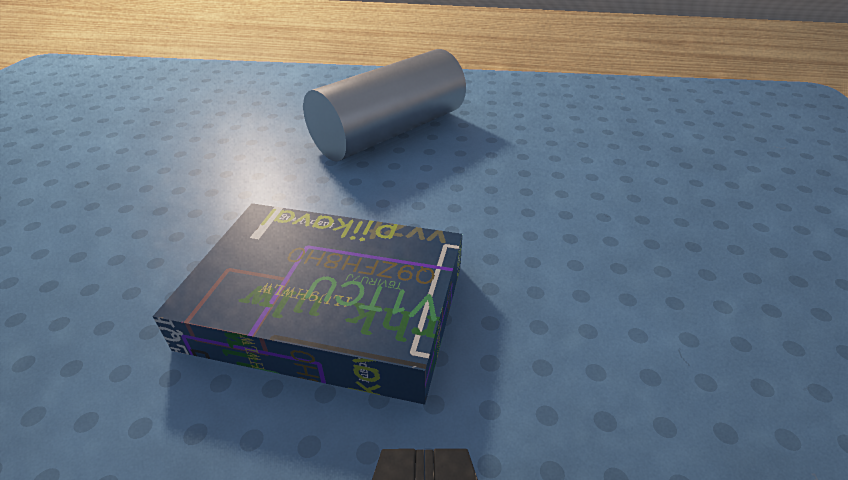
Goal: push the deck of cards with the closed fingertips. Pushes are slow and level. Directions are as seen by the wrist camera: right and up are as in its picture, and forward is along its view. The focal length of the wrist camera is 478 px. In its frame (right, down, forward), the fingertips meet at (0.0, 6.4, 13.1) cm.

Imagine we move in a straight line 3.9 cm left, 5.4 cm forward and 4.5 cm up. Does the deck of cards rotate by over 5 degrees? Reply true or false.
true
